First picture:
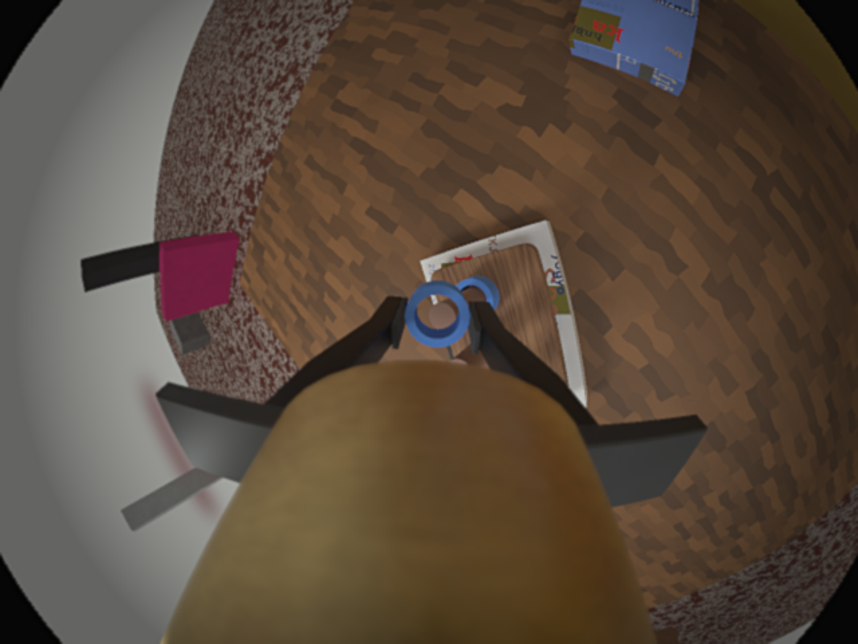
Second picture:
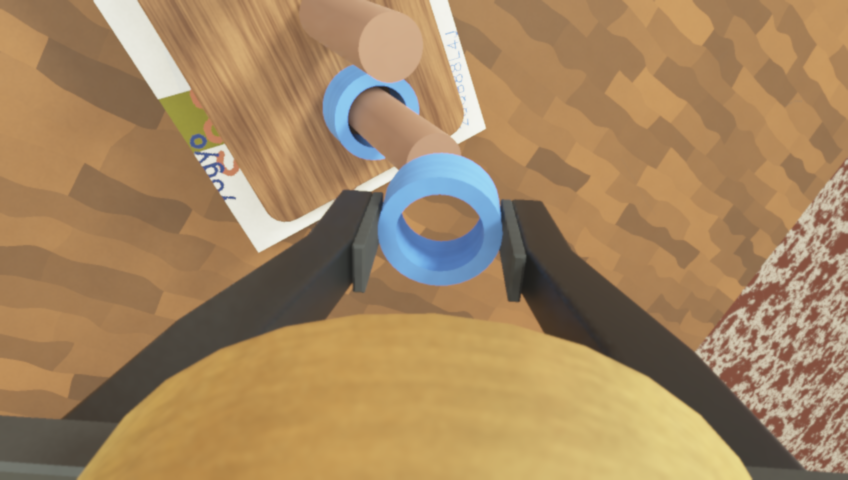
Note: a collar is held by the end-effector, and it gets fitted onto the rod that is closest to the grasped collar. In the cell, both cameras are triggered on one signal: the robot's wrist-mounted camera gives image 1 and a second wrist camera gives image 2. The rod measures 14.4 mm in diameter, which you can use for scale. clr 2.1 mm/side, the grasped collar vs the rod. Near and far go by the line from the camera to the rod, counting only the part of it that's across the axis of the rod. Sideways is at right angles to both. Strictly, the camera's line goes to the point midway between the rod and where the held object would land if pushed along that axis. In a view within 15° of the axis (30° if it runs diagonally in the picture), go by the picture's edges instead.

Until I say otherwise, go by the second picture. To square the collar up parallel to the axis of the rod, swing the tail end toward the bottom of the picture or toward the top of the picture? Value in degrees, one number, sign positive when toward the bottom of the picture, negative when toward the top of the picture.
-20

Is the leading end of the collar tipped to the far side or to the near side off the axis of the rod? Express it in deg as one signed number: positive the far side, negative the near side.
19

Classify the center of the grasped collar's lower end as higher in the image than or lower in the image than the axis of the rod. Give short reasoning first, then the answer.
Leading end at [441, 206], rod at [434, 162]
Gap along the axis ≈ 9.7 mm
Pushed straight on, it lands at [424, 190]
Its miss has a component of 27.5 px toward the bottom of the picture
Scale that way ≈ 4.18 px/mm
Offset = 27.5 / 4.18 = 6.6 mm
So: lower

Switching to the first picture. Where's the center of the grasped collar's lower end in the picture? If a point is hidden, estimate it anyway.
[437, 309]

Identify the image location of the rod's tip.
[442, 317]

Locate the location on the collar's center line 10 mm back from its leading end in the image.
[437, 315]

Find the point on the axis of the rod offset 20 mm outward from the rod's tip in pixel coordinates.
[420, 329]

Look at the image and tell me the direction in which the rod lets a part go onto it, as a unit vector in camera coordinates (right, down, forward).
[0.49, -0.27, 0.83]

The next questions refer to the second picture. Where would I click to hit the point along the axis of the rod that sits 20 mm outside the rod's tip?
[474, 194]

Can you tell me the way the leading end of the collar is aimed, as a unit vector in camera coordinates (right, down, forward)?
[0.05, -0.50, 0.86]

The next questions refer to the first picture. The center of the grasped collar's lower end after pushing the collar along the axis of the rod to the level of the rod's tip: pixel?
[447, 304]
